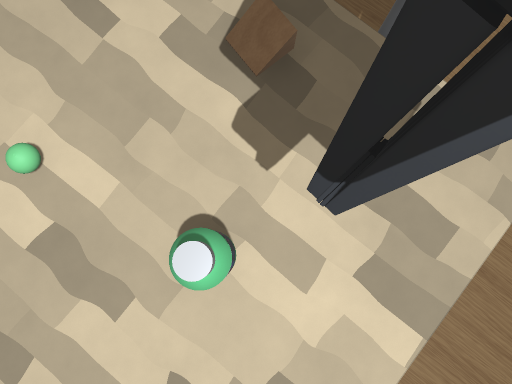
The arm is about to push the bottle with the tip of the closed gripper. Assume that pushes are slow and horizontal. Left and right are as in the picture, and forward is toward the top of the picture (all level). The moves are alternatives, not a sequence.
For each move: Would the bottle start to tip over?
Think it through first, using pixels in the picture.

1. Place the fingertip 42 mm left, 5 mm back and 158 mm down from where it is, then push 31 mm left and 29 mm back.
Center of mass: (205, 257)
Path: (231, 226) to (187, 267)
The push is 119 mm up, and the edge of the base is 25 mm past the center of mass.
Tipping takes table friction over about 0.2, and most tables have more.
Answer: Yes.

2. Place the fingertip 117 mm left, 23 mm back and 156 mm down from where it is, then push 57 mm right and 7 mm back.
Center of mass: (205, 257)
Path: (126, 252) to (205, 261)
The push is 121 mm up, and the edge of the base is 25 mm past the center of mass.
Tipping takes table friction over about 0.2, and most tables have more.
Answer: Yes.
